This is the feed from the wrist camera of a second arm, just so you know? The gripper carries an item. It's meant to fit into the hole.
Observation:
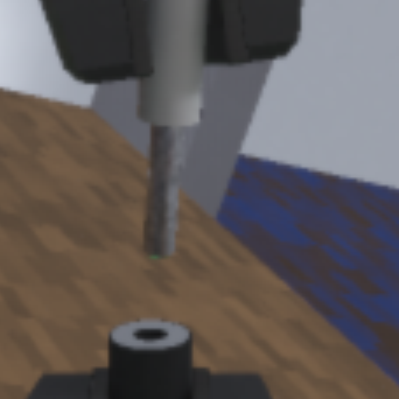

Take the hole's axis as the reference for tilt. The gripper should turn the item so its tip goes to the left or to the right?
So the tip goes to the right.
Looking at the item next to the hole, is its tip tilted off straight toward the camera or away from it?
Its tip is tilted off away from the camera.
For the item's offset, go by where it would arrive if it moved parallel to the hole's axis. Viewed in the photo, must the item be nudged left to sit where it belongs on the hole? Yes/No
Yes
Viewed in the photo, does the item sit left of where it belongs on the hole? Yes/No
No
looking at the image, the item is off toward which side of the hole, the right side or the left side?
the right side
